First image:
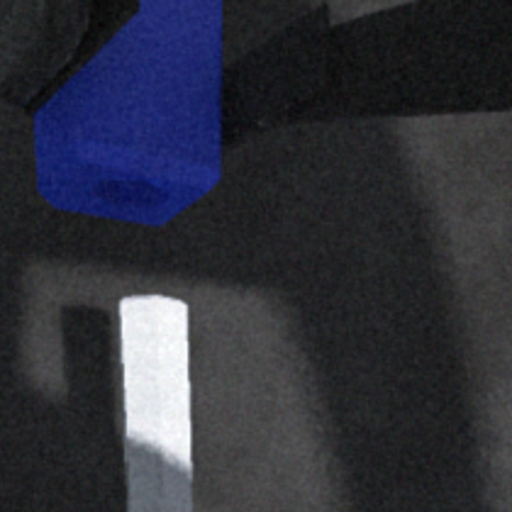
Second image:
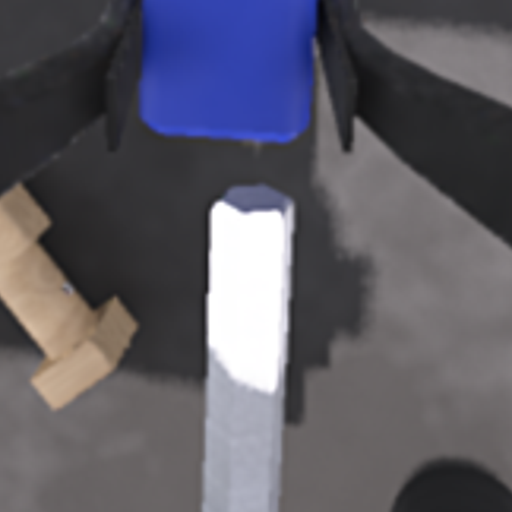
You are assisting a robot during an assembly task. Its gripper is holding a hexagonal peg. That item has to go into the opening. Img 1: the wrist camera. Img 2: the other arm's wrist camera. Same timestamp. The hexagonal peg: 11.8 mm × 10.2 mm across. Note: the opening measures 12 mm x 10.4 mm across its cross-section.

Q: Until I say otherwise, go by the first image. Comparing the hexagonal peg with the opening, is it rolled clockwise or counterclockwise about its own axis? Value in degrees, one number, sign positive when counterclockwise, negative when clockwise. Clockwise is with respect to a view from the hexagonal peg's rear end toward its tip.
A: 12

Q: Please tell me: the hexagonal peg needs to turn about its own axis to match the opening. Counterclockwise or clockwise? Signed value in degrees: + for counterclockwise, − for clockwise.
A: -12

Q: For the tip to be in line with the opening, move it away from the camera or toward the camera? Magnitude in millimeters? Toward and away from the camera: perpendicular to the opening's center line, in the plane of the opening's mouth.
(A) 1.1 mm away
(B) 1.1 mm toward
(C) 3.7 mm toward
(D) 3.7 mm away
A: C

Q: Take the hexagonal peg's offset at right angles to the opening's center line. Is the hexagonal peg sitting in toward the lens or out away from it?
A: out

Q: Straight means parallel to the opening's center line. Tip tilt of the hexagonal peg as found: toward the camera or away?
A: As found, the tip is tilted 3° away from the camera.

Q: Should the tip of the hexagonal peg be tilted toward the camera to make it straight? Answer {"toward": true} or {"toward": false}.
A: {"toward": true}
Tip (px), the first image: (150, 302)
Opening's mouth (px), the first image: (130, 194)
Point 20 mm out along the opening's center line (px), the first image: (134, 338)
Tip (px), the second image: (254, 199)
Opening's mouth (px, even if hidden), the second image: (229, 113)
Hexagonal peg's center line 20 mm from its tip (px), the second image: (248, 328)
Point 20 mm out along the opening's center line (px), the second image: (224, 244)
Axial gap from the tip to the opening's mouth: 14.1 mm
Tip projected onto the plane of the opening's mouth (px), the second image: (258, 108)
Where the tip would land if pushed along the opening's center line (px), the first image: (148, 204)
